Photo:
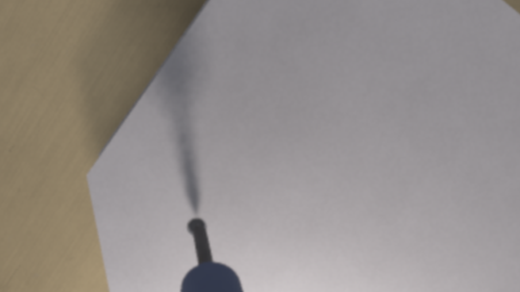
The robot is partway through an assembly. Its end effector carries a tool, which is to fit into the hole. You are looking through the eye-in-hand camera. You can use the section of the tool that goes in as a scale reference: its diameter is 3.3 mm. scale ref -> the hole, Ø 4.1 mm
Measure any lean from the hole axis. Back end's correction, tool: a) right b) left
b
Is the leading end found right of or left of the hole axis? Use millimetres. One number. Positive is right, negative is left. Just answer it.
0.4
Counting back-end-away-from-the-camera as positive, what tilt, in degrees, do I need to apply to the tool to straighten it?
-3 degrees
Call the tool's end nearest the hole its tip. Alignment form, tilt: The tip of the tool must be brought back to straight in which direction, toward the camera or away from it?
The tip must be brought back 3° away from the camera.
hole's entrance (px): (196, 226)
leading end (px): (198, 224)
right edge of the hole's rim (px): (205, 226)
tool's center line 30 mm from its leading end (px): (208, 278)
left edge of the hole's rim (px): (188, 227)
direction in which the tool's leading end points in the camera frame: [0.01, -0.37, 0.93]
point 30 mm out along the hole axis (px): (198, 272)
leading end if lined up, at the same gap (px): (196, 229)
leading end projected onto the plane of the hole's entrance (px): (198, 222)
